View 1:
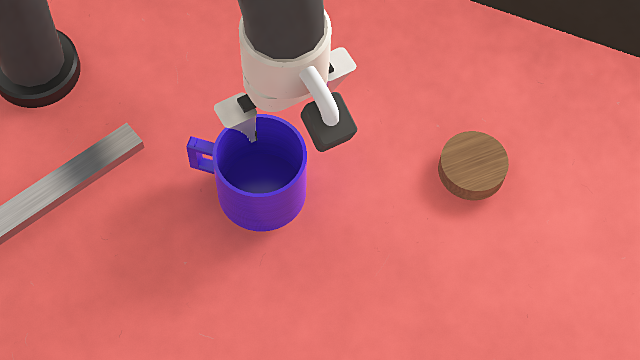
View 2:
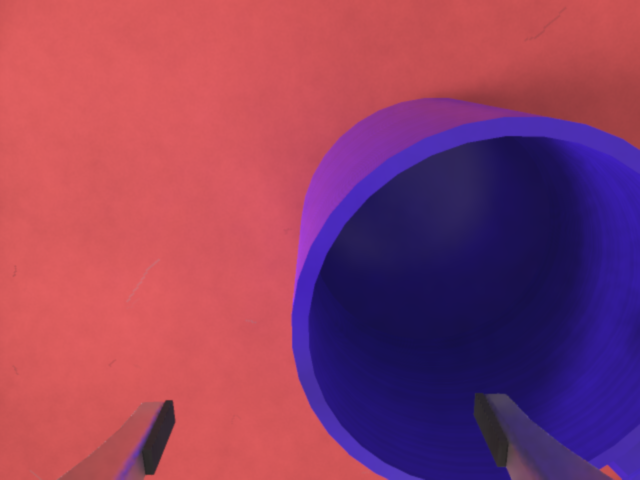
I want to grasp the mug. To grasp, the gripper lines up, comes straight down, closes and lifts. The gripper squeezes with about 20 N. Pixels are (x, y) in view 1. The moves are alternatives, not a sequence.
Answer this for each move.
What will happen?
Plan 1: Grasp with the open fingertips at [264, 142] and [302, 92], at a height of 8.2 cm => The fingers miss it, and close on air.
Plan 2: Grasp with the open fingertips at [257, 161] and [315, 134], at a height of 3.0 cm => It's held firmly, and lifts cleanly.
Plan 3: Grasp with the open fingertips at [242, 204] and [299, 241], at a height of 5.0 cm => A finger hits the mug on the way in.
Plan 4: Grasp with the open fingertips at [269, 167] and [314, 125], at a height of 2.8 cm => It's held firmly, and lifts cleanly.
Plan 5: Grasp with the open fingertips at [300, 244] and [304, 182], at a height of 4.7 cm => A finger hits the mug on the way in.
